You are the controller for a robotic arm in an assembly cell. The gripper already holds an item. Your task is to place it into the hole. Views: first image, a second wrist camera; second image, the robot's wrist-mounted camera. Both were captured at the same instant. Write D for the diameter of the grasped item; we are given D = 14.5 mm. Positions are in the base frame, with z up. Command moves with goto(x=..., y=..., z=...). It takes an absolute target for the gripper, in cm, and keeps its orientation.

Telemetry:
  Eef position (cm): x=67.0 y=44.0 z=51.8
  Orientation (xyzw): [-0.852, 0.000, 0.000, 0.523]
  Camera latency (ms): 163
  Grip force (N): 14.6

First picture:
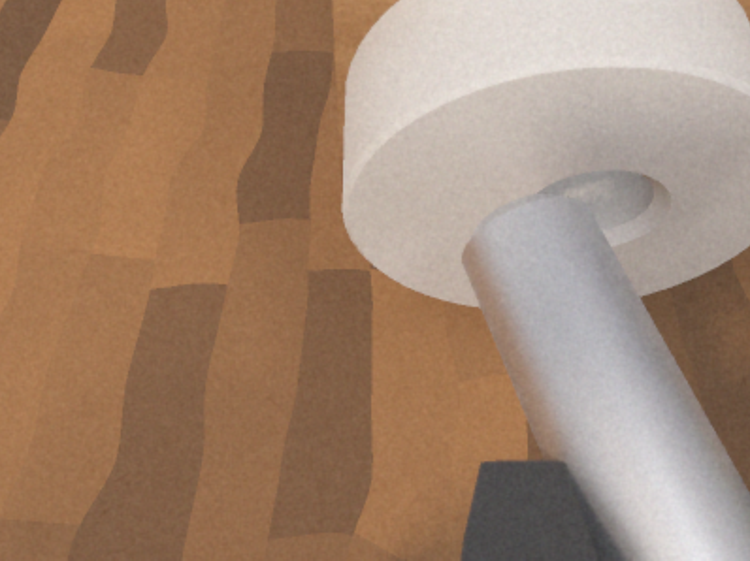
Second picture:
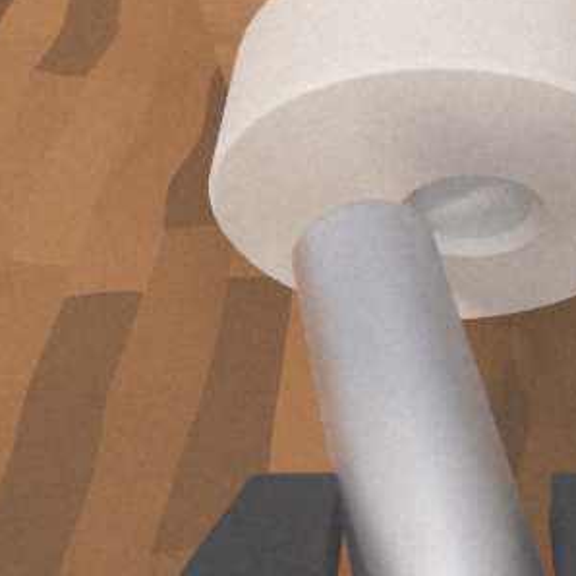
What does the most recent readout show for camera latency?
163 ms
